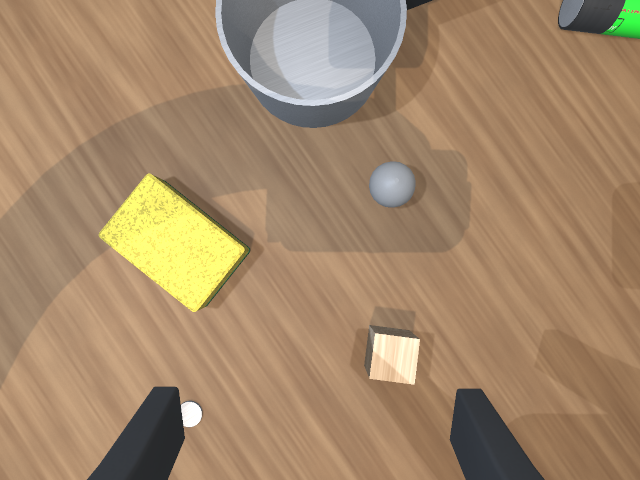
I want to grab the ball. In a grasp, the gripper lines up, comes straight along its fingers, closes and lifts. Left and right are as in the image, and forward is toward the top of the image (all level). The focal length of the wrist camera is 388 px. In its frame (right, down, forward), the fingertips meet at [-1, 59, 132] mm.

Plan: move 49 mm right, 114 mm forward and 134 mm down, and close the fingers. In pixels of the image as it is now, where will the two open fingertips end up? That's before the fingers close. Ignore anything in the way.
[322, 168] and [454, 169]

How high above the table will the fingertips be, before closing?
20 mm

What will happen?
It's held firmly, and lifts cleanly.

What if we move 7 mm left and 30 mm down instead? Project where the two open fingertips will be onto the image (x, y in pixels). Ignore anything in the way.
[191, 384] and [412, 386]

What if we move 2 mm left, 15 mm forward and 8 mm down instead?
[185, 362] and [440, 364]

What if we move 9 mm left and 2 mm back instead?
[154, 420] and [425, 421]

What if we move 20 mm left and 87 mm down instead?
[200, 350] and [363, 351]
